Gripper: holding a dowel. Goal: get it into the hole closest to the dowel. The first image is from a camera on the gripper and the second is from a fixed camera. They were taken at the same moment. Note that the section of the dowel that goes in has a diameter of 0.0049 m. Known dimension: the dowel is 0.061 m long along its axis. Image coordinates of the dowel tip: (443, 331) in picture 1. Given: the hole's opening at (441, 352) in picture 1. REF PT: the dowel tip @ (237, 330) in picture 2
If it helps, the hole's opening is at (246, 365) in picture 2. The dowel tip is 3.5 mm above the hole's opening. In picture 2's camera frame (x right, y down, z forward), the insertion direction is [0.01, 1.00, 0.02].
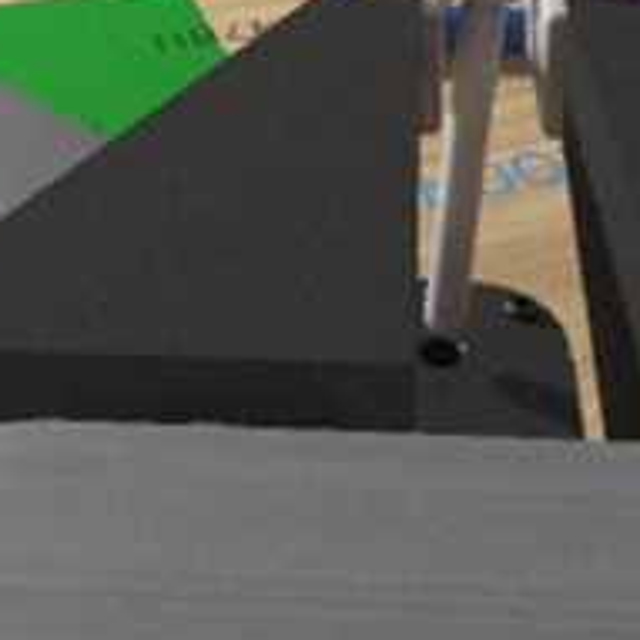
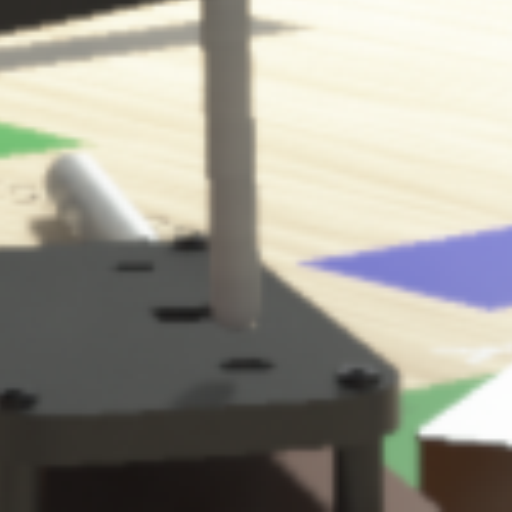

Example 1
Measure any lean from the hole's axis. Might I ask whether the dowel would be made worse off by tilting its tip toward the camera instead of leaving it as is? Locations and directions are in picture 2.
No

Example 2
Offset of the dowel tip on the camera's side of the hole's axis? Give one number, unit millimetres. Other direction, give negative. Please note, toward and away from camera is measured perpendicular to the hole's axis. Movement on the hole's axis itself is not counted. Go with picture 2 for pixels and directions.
0

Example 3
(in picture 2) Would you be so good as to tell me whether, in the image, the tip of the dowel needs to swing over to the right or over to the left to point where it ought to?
It needs to swing 2° over to the left.

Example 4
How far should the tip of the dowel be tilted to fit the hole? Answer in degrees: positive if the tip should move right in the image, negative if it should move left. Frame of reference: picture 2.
-2°
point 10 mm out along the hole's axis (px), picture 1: (444, 278)
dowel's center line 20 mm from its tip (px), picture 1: (461, 185)
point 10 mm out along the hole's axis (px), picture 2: (245, 262)
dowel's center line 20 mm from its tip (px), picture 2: (229, 127)
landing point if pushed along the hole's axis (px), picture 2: (237, 366)
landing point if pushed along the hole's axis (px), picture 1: (442, 357)
